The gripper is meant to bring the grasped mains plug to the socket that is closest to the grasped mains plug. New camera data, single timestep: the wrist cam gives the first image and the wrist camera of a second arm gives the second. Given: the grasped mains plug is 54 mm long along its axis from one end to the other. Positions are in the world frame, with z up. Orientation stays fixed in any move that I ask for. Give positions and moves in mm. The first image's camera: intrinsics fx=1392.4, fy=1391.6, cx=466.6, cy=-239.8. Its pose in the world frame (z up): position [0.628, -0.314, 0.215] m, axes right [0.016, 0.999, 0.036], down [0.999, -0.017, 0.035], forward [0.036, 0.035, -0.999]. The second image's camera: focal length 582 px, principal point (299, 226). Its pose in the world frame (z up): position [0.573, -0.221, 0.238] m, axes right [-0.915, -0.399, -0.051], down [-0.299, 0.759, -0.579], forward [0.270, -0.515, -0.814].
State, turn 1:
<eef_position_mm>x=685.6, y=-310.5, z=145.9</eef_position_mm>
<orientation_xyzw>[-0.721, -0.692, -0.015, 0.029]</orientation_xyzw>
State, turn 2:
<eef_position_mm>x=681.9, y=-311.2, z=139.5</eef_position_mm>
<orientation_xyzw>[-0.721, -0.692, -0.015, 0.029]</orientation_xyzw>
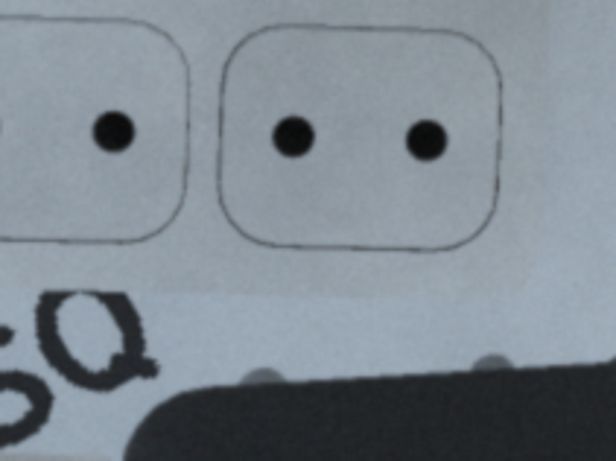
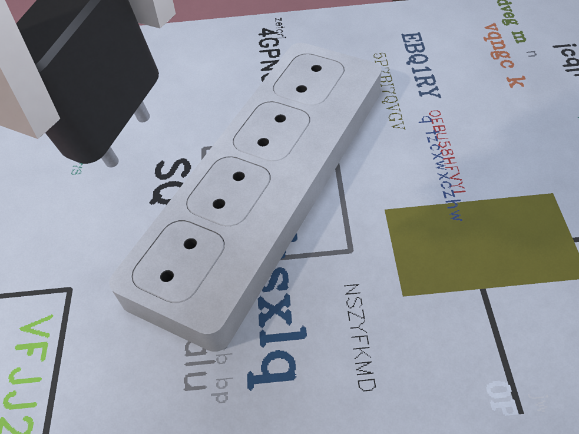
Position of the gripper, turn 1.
x=685.6, y=-310.5, z=145.9
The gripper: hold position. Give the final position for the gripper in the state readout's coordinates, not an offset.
x=681.9, y=-311.2, z=139.5
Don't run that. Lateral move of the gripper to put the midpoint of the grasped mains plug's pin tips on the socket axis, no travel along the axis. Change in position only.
x=5.4, y=-5.0, z=0.0
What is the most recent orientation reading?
[-0.721, -0.692, -0.015, 0.029]
